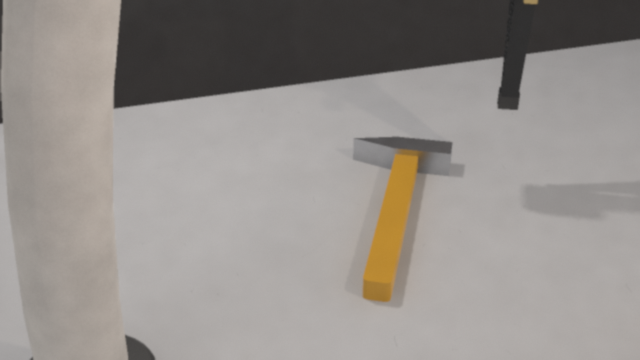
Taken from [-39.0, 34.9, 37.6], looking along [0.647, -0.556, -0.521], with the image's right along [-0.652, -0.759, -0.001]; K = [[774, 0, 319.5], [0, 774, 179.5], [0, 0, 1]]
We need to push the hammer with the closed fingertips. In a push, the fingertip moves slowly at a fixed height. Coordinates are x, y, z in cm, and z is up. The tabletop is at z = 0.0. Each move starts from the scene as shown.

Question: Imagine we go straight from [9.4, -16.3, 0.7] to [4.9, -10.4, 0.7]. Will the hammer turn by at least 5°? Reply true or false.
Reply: true

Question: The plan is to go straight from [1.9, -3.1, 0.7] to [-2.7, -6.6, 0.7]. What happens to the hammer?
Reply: It slides, and turns counterclockwise by about 20° (seen from above).

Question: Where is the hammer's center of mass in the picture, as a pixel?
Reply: [409, 161]

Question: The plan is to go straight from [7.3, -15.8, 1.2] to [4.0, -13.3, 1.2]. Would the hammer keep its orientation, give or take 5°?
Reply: Yes.

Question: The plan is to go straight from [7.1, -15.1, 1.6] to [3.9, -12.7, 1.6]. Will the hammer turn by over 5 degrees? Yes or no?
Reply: No

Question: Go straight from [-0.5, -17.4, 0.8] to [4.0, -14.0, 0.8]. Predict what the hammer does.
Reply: It slides, and turns counterclockwise by about 20° (seen from above).
